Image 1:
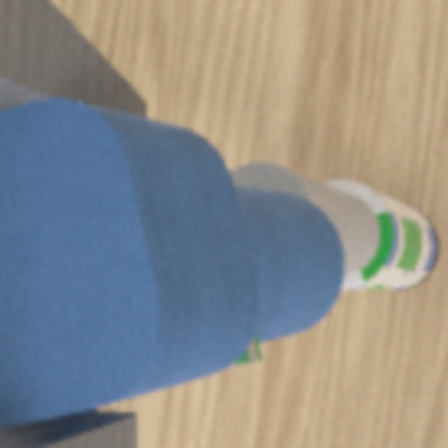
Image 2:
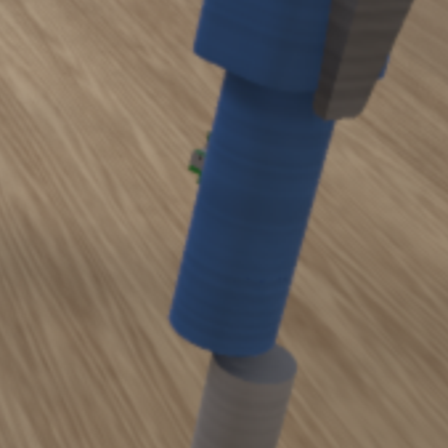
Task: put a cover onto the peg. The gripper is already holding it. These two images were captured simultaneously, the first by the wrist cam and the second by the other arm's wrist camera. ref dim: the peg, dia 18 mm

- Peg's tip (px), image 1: (258,216)
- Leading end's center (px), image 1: (276,264)
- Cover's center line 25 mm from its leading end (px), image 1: (217,267)
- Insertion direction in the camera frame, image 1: [0.24, 0.08, 0.97]
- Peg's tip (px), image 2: (254,358)
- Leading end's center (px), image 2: (221,328)
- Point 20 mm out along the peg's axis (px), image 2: (274,278)
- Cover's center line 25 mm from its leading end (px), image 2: (248,223)
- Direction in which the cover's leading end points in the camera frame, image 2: [-0.13, 0.89, 0.44]
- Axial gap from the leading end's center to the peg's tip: 3.2 mm
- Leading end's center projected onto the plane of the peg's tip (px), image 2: (218,341)
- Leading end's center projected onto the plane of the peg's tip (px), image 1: (281,265)

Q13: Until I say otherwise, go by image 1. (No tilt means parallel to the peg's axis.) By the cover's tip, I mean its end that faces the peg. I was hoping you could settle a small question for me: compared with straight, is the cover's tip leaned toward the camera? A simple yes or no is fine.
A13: Yes

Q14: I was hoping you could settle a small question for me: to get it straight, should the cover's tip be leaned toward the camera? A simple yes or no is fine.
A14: No

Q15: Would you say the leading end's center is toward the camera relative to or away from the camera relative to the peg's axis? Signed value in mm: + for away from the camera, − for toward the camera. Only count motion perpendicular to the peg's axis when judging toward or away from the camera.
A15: -5.1

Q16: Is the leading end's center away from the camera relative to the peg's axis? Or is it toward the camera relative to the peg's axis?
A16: Toward

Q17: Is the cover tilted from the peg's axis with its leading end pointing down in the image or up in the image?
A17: Up

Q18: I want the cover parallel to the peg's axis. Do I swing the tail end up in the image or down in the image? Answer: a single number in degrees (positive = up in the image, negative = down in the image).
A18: 3
